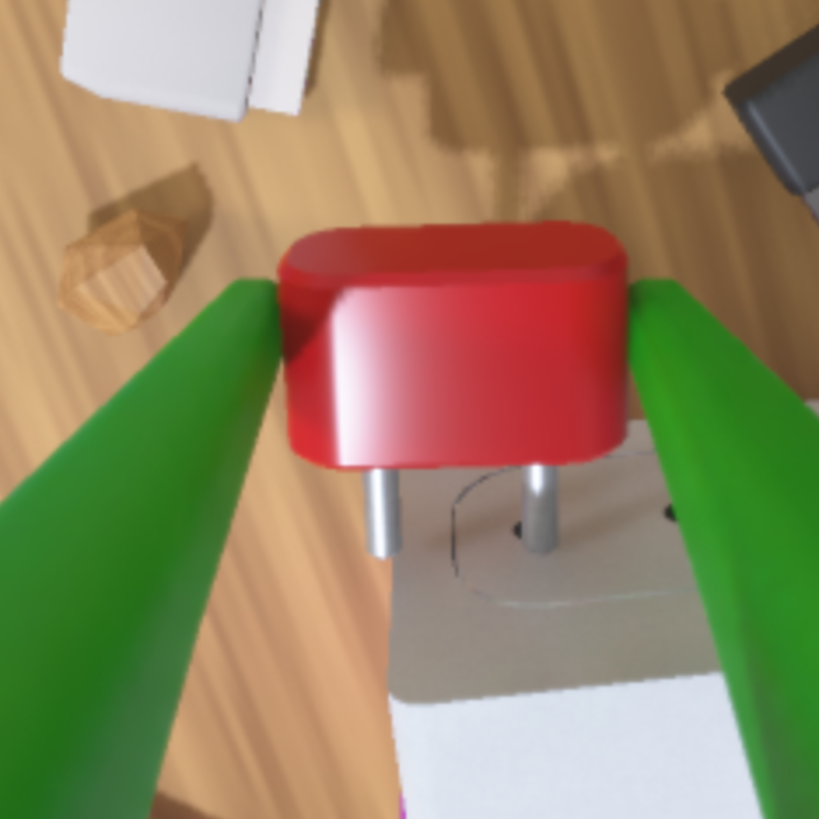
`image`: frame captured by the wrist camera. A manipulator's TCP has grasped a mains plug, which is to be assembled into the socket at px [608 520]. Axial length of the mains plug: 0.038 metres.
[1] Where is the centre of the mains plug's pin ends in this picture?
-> (462, 549)
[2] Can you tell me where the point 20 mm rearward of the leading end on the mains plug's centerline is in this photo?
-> (457, 396)
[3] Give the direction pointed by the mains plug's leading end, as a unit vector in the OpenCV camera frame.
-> [0.03, 0.98, 0.22]
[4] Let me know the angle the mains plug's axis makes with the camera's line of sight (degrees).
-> 59 degrees
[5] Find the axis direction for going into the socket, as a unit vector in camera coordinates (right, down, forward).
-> [0.11, 0.96, 0.25]
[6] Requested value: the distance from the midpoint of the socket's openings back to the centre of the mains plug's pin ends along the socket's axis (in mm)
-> 1.0 mm
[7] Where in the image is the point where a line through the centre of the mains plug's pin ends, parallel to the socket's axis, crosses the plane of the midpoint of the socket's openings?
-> (463, 556)
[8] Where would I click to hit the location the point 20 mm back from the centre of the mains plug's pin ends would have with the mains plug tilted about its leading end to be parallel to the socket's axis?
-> (443, 399)
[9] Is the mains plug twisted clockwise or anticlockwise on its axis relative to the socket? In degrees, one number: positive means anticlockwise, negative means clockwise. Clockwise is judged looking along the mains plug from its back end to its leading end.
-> -1
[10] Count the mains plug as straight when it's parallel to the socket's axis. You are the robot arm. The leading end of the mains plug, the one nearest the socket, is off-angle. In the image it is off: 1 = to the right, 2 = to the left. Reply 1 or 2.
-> 2
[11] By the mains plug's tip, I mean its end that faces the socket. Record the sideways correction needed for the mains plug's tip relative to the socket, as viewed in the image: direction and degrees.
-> Right, 5°
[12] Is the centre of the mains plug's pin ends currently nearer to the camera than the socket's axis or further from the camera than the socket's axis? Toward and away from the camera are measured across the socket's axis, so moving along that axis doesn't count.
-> nearer
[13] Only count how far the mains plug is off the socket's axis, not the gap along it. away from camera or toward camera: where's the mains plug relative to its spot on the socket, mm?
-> toward camera, 4.7 mm
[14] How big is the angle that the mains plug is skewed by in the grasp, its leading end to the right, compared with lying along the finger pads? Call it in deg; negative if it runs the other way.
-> 2
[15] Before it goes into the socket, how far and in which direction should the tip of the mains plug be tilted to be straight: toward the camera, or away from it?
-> 2° away from the camera
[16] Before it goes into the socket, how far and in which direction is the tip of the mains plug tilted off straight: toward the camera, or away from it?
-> 2° toward the camera
